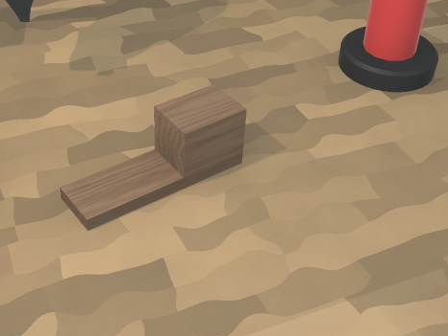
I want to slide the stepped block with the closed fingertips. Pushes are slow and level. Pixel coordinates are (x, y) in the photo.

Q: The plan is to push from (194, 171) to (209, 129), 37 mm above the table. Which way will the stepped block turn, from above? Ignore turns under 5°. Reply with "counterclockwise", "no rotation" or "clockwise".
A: counterclockwise
